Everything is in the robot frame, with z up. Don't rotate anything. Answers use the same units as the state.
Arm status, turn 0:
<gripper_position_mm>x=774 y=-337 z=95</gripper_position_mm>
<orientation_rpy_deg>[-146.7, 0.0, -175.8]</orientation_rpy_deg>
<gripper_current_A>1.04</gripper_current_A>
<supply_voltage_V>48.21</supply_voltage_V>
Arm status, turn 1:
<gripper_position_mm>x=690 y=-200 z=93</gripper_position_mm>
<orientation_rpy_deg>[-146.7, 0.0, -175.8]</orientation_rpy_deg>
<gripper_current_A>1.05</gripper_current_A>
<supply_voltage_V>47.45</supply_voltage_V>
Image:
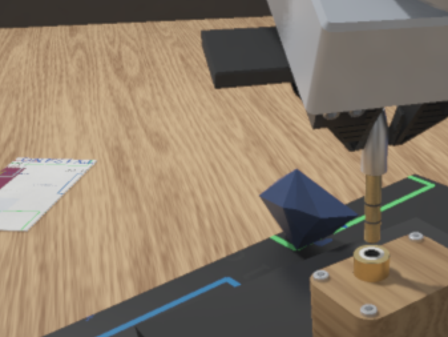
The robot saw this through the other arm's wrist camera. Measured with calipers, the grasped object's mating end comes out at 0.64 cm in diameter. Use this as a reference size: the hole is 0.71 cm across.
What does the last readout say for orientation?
[-146.7, 0.0, -175.8]
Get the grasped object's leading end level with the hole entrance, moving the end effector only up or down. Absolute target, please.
x=690 y=-200 z=87
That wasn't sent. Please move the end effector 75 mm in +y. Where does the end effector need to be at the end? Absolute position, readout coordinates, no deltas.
x=690 y=-125 z=93
